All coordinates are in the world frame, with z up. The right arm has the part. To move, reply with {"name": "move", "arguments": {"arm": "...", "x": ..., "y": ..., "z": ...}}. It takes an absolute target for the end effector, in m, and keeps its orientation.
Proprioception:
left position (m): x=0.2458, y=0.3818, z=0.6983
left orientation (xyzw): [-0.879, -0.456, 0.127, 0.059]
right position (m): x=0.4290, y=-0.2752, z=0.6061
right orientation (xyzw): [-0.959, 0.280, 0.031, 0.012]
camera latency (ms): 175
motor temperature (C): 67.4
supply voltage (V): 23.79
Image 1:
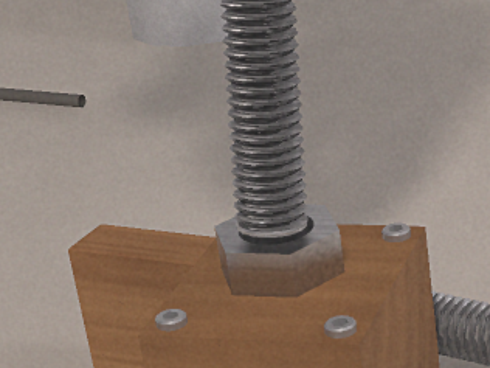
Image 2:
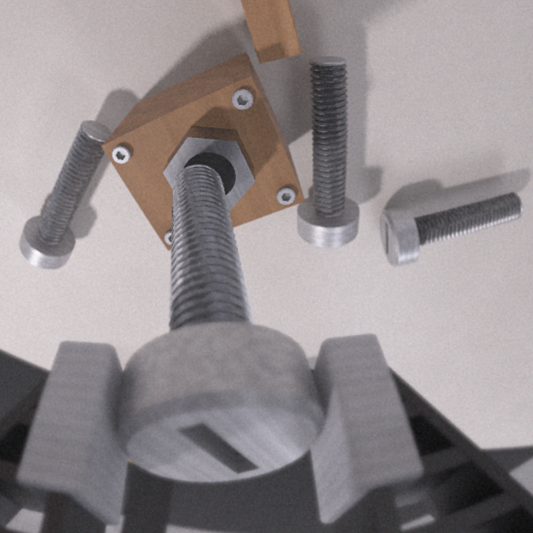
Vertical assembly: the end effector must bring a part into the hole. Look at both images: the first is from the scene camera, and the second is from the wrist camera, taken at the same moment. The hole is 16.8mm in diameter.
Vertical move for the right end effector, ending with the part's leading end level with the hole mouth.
{"name": "move", "arguments": {"arm": "right", "x": 0.4290, "y": -0.2752, "z": 0.6039}}

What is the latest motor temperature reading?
67.4 C
